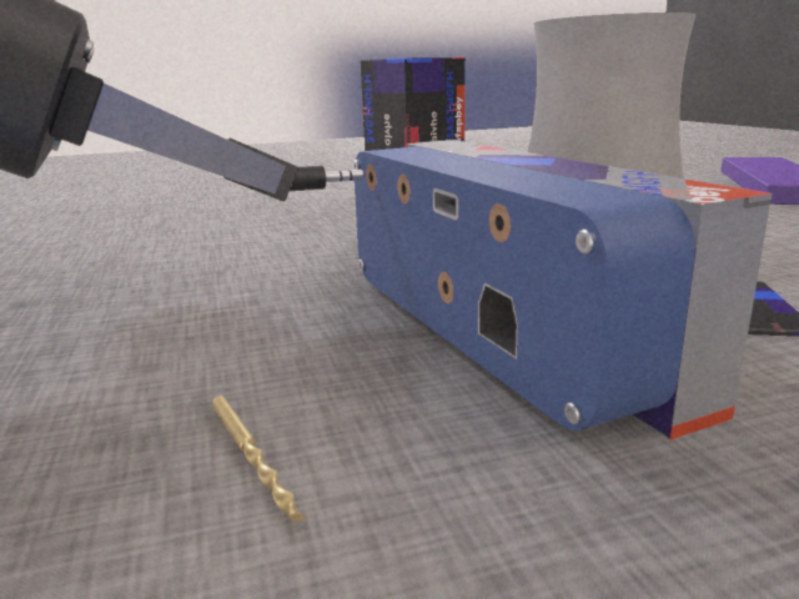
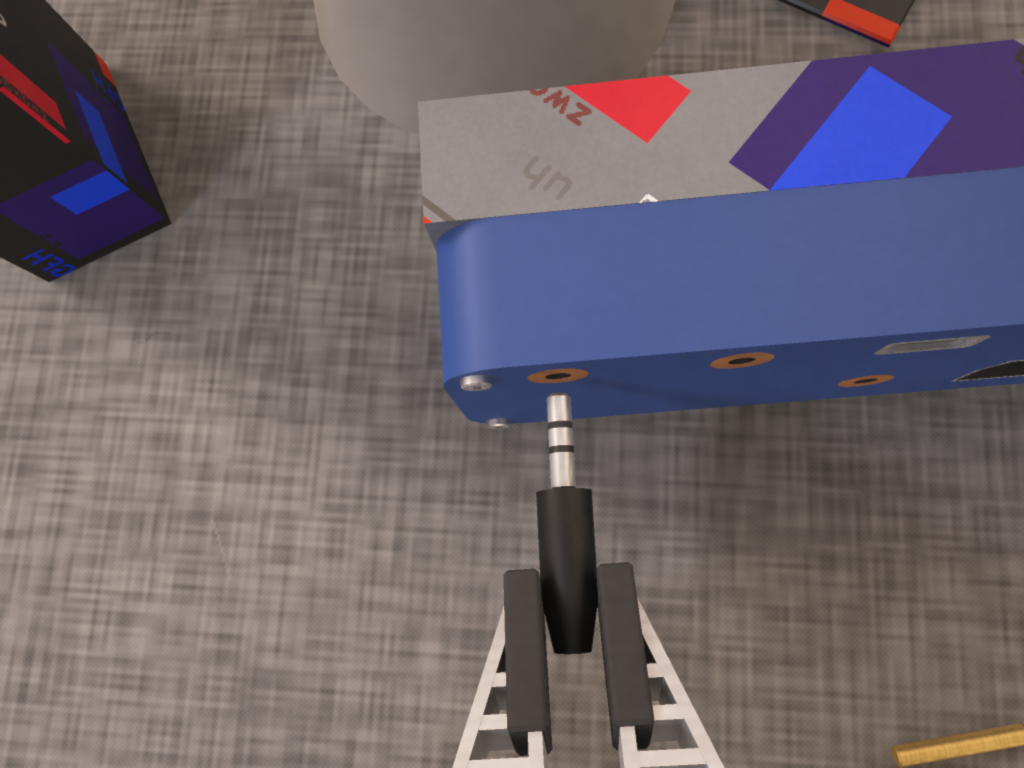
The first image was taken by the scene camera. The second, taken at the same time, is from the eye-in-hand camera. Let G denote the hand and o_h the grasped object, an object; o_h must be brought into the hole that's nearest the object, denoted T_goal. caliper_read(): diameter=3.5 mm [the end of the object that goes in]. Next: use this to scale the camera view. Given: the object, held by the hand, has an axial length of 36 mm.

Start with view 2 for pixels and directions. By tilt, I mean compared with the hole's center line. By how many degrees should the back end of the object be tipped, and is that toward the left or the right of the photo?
2°, toward the right.
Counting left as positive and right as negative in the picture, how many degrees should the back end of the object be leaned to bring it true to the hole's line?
-2°
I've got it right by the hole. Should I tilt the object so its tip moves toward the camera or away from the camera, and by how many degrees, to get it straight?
Tip toward the camera, 2°
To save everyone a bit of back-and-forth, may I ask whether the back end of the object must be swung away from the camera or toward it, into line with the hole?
Away
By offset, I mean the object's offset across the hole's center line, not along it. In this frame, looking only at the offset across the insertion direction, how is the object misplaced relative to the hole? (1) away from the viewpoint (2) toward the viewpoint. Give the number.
2
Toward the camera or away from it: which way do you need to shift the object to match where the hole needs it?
Away
